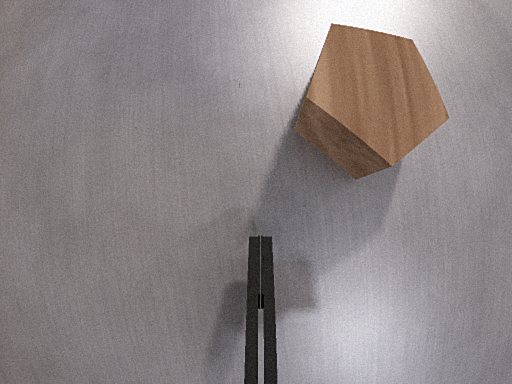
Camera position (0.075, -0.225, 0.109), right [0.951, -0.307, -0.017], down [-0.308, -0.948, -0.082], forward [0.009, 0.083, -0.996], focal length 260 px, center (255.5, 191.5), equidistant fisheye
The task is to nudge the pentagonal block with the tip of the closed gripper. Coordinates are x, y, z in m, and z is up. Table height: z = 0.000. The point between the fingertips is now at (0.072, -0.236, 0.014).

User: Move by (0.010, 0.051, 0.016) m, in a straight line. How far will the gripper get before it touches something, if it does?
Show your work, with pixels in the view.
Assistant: Path of the gripper's tip: (260, 244) to (240, 91)
Height above the table: 0.014 m to 0.031 m
Nothing is in the way.
Answer: All the way
